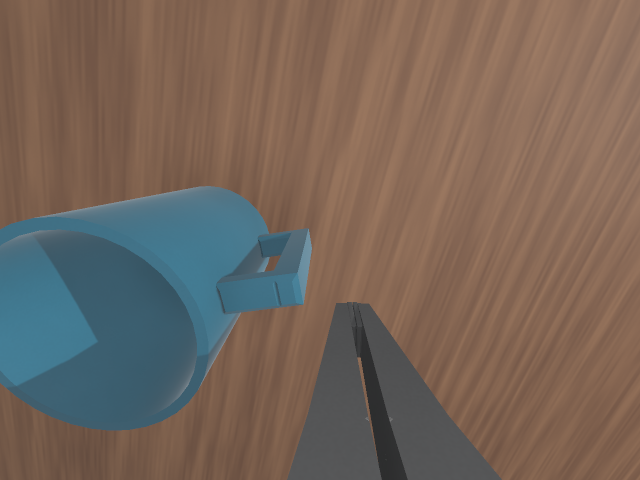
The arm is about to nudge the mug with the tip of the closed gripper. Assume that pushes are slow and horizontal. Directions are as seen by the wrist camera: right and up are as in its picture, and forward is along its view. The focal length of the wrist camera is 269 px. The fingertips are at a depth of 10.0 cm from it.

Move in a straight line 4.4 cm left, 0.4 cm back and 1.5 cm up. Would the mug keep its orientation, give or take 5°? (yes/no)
no

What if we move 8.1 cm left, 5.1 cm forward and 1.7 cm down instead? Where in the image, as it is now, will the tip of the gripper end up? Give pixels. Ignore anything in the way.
[197, 320]

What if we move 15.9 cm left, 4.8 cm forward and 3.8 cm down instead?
[51, 360]
